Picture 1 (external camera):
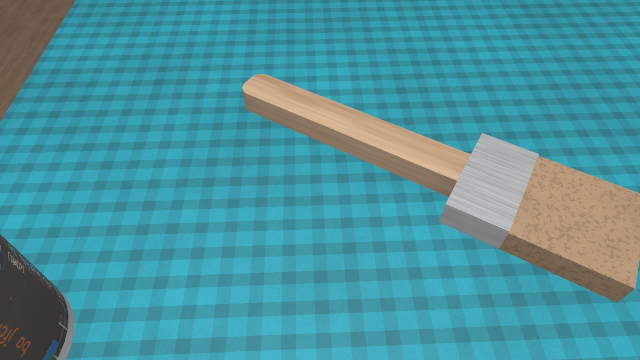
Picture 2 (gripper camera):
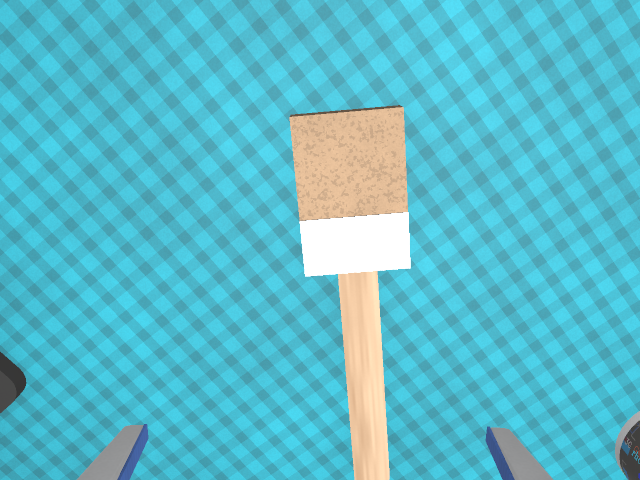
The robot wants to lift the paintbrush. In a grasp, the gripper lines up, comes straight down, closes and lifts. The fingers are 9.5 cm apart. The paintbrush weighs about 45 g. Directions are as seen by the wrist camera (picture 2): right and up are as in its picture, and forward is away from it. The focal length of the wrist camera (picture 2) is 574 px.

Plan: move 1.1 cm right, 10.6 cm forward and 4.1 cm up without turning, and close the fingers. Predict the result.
It's held firmly, and lifts cleanly.

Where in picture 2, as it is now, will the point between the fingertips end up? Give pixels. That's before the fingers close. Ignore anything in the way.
[342, 267]

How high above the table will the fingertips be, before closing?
0.4 cm

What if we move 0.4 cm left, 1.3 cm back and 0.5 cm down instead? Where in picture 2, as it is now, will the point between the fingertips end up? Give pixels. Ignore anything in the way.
[301, 470]
